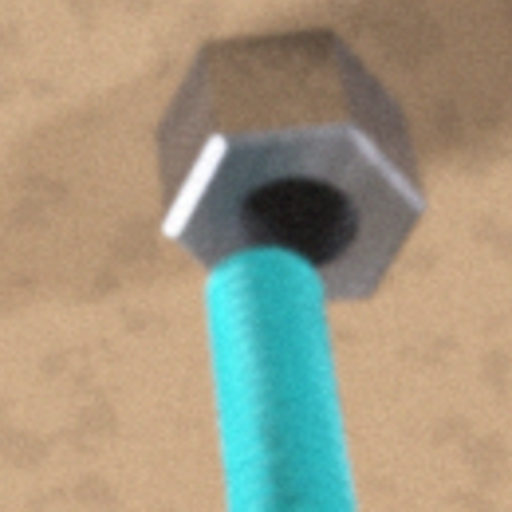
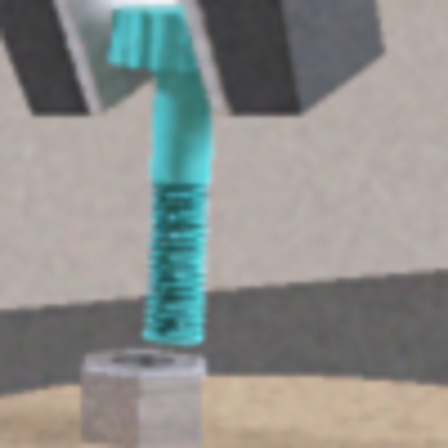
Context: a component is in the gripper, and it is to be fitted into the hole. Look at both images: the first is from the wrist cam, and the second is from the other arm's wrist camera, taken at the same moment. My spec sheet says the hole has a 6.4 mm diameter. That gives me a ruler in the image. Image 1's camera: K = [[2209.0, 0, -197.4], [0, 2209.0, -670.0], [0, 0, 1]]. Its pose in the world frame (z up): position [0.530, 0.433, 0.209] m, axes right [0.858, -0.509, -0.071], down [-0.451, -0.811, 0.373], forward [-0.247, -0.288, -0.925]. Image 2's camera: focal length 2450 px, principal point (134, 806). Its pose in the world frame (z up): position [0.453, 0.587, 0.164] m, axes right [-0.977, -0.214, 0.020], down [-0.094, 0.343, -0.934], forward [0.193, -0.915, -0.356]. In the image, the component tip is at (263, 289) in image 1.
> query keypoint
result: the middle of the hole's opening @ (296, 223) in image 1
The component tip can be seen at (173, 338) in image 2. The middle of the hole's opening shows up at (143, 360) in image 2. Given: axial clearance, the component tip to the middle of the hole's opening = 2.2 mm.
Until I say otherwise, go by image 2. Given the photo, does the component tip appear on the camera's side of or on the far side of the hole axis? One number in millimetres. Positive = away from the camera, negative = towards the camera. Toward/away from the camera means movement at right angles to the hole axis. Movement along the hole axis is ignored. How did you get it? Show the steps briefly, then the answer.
Image 2: leading end at (173, 338), hole at (143, 360)
Image 1: leading end at (263, 289), hole at (296, 223)
Let g be the gap along the axis, d the offset away from image 2's camera, and s the offset to the right in image 2
s ≈ 2.9 mm
In image 2 it looks 2.2 mm out along the axis: 0.98 g + 0.18 d = 2.2
In image 1 it looks -2.3 mm across the axis (right is positive): 0.49 d - 0.87 s = -2.3
Solving: g = 2.2 mm, d = 0.5 mm
=> 0.5

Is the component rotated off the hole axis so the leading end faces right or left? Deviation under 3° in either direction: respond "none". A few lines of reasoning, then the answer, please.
Leading end at (173, 338)
20 mm back along its center line: (182, 129)
If it were straight, that would be at (178, 129)
The difference has a component of 3.8 px right
At about 10.42 px/mm, that's 3.8 / 10.42 = 0.4 mm
Its back end leans asin(0.4 / 20) = 1° that way, so its leading end points left
=> none
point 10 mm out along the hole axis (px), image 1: (325, 380)
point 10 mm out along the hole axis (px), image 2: (145, 257)
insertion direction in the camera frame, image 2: [-0.02, 0.93, 0.36]
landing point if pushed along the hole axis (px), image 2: (172, 359)
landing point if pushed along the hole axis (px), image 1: (258, 257)
